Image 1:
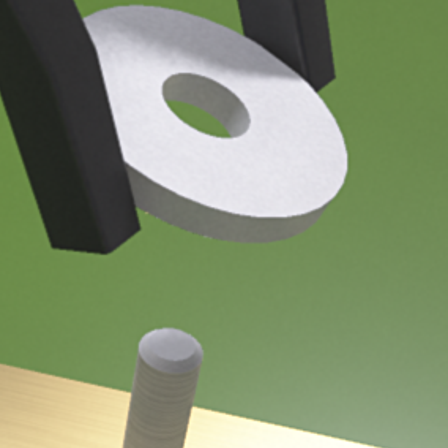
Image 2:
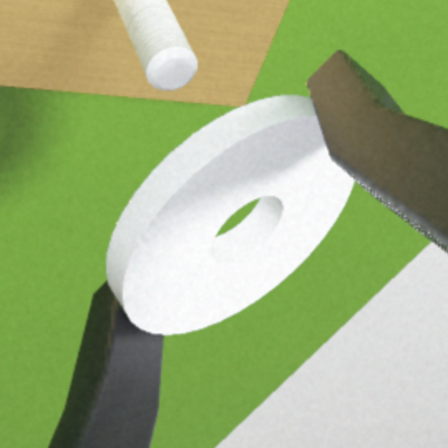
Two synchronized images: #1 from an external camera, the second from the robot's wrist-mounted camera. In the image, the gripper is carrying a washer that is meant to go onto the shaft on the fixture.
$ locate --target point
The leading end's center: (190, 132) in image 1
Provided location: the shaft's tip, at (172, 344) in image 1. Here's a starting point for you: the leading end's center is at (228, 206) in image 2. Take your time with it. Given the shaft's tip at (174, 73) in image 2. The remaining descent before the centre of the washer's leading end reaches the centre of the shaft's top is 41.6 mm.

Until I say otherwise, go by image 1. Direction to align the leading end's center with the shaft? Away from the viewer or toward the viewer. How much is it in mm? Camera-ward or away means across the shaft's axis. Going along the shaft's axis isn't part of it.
toward, 2 mm

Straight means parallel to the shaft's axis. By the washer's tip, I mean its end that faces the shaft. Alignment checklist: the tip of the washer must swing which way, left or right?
right

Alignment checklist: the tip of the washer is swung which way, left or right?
left

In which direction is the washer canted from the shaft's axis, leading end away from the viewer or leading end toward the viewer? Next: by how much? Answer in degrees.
away, 1 degree

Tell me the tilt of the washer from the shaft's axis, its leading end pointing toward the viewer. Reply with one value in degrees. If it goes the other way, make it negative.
-1
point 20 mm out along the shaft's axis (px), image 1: (188, 254)
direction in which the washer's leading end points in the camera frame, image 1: [-0.31, 0.65, 0.69]
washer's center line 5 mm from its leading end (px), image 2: (245, 226)
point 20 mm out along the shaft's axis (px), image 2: (203, 134)
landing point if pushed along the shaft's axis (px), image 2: (162, 64)
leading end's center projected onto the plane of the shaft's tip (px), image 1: (155, 332)

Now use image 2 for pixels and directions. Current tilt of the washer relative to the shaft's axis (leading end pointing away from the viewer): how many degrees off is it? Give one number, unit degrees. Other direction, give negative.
-11
